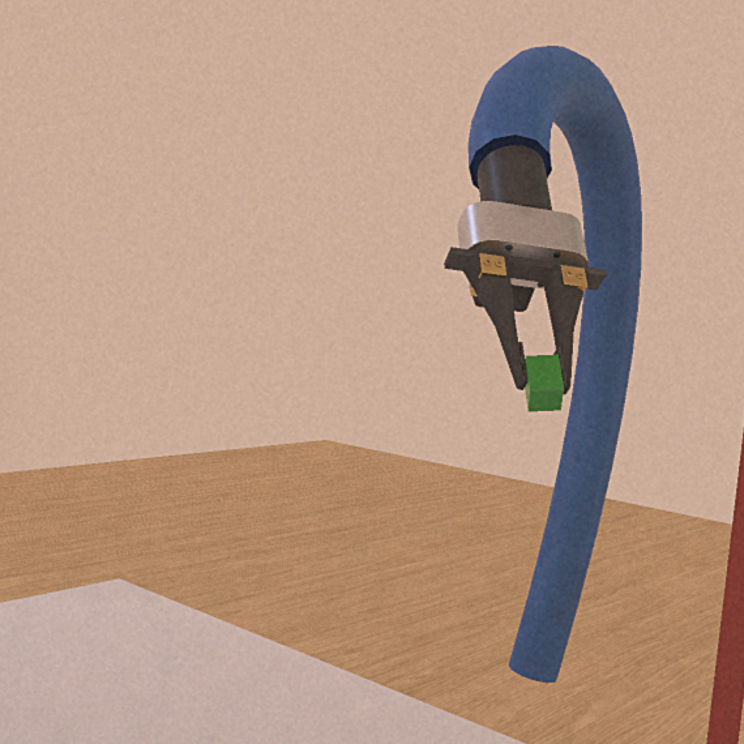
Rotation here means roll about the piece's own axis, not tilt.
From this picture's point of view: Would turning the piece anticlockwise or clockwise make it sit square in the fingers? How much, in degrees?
15.9° clockwise
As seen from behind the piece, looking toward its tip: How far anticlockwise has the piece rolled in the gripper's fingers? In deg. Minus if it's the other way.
-15.9
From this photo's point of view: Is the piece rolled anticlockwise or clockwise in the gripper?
anticlockwise
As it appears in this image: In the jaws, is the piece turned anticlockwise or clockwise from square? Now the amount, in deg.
15.9° anticlockwise
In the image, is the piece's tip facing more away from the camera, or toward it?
toward
